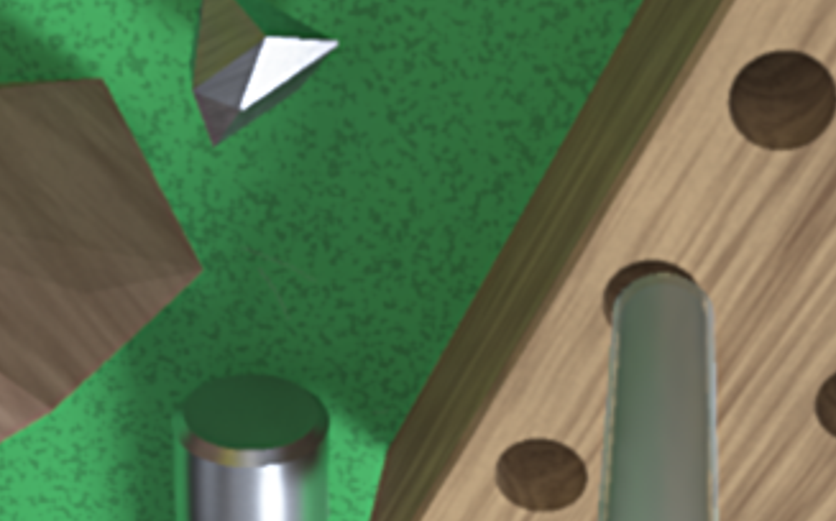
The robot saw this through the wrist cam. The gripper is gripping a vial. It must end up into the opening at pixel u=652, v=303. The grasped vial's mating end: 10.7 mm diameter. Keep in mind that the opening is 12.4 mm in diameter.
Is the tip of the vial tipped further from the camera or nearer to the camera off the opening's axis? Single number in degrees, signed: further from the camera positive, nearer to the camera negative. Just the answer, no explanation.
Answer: 0
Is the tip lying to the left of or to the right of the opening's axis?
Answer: Right
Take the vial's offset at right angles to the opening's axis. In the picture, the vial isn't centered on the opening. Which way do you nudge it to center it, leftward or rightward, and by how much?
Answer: Leftward, 1 mm
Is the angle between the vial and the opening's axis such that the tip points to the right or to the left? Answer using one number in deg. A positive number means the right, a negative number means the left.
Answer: 0
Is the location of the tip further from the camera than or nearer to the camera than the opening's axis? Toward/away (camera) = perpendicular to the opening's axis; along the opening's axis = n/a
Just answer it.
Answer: Nearer
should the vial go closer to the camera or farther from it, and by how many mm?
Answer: farther from the camera, 14 mm
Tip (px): (663, 312)
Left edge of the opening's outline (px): (601, 301)
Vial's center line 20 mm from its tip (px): (660, 422)
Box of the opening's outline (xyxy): [602, 259, 702, 345]
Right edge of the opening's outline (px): (703, 305)
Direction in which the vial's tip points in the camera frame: [0.04, -0.59, 0.81]
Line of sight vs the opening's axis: 31°
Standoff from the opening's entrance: 24 mm
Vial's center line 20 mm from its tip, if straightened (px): (660, 422)
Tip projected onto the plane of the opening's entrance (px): (666, 204)
